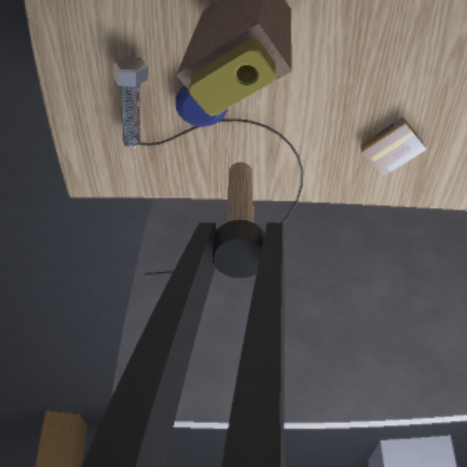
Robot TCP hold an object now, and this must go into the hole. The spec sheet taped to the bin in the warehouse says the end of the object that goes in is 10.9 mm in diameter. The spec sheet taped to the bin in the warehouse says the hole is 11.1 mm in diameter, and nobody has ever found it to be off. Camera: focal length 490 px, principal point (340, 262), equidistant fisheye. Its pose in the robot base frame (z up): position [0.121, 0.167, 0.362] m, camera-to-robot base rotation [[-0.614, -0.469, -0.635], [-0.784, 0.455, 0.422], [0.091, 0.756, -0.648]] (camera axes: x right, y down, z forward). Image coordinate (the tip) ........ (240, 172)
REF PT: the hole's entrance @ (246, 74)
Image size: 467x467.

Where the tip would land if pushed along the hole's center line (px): (247, 102)
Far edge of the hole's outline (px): (245, 83)
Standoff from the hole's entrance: 62.7 mm
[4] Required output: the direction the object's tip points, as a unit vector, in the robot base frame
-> [-0.04, 0.12, -0.99]
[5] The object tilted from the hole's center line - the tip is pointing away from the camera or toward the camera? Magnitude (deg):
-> Away, 7°
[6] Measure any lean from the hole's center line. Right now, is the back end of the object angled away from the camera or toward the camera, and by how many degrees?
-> Toward the camera, 7 degrees
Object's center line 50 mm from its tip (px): (239, 242)
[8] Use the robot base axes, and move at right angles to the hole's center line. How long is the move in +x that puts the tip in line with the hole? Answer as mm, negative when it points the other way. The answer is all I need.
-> 13.2
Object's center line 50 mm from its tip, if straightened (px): (233, 253)
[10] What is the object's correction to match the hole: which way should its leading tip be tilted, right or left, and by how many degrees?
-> Right, 2 degrees
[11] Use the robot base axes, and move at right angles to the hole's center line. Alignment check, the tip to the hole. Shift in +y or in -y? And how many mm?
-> -y, 11.9 mm
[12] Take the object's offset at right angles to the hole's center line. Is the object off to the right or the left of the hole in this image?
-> The right
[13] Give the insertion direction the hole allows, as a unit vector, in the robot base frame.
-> [0.00, 0.00, -1.00]
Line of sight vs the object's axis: 32°
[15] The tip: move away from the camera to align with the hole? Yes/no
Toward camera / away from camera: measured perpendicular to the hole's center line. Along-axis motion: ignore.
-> No
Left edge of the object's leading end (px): (228, 171)
